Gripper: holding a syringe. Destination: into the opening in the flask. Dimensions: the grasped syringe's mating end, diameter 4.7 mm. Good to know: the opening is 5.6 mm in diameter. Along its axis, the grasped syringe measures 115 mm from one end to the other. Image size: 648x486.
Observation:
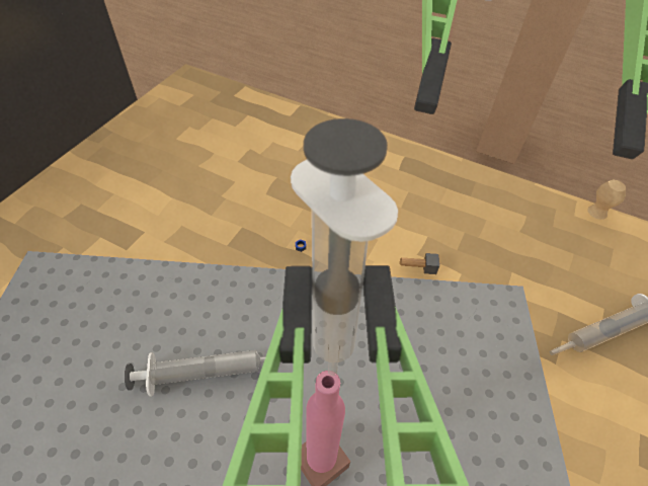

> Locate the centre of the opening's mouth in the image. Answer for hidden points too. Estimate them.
(328, 381)
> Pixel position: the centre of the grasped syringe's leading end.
(332, 371)
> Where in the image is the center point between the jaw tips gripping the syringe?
(337, 272)
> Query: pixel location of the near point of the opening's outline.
(327, 388)
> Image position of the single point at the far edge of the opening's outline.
(328, 375)
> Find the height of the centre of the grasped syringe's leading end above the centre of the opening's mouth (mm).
10
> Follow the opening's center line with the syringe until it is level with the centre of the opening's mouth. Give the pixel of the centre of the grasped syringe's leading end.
(331, 380)
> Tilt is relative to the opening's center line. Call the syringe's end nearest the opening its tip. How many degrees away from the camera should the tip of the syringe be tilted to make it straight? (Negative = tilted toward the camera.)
2°
